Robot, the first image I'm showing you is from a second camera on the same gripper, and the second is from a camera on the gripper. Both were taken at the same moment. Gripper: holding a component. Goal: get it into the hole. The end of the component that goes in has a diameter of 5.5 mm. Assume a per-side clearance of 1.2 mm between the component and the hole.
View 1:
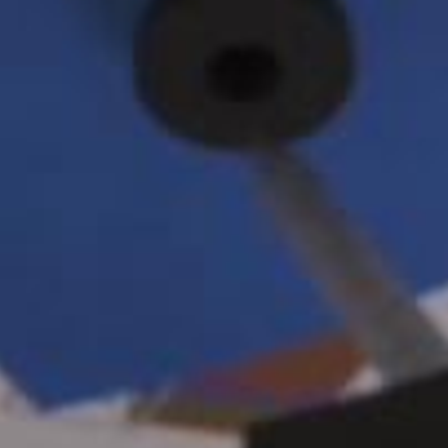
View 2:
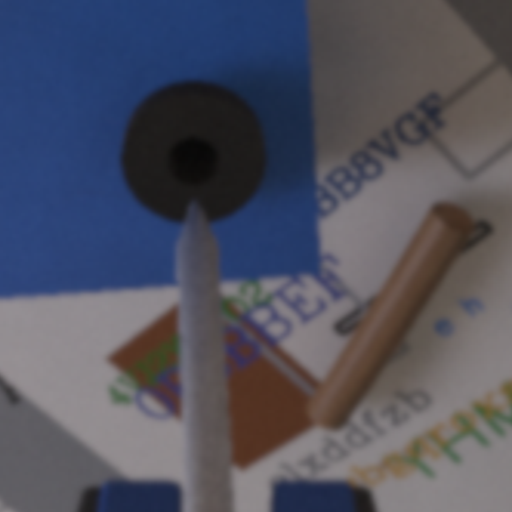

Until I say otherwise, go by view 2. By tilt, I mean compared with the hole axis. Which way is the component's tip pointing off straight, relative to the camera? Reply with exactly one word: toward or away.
toward
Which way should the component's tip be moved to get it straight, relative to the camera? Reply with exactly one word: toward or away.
away
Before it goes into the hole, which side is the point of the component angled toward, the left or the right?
It's angled toward the left.
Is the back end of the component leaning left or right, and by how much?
Right, 4°
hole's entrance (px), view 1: [244, 74]
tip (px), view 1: [253, 135]
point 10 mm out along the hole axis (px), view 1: [246, 136]
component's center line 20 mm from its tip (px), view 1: [331, 246]
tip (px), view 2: [195, 201]
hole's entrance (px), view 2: [193, 161]
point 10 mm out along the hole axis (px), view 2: [192, 193]
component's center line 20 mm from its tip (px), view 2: [200, 318]
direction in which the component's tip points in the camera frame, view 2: [-0.04, -0.74, 0.67]
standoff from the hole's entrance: 10.7 mm
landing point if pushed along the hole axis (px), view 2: [196, 166]
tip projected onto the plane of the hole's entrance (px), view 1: [250, 68]
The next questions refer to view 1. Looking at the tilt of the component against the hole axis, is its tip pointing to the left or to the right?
left
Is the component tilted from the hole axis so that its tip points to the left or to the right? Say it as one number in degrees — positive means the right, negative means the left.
-17
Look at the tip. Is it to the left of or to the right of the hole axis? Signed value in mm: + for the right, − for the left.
0.6
